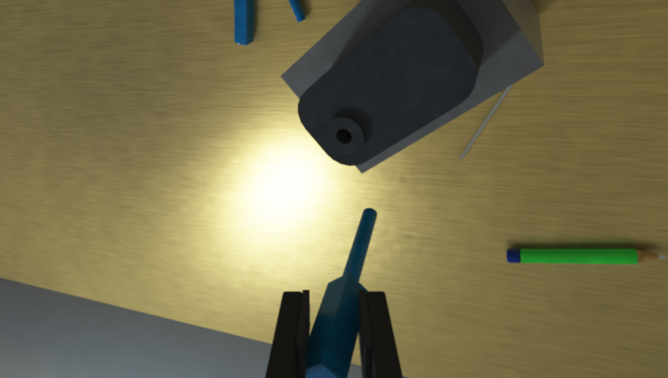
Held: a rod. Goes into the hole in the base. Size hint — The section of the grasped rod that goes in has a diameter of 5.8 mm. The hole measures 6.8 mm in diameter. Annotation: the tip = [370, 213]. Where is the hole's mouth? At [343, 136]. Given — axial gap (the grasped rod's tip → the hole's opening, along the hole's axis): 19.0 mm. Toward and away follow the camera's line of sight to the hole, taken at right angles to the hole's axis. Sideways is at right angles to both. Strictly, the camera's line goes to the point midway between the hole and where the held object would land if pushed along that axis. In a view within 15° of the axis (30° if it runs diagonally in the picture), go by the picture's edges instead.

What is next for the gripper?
Tilt the rod's back end 6° left and 3° away from the camera, pivoting on its tip. Move the rod 24.8 mm left and 12.1 mm towards the camera. Then guide it straight in.
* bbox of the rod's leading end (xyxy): [362, 207, 377, 219]
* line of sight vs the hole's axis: 33°
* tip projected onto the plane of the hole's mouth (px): [382, 187]
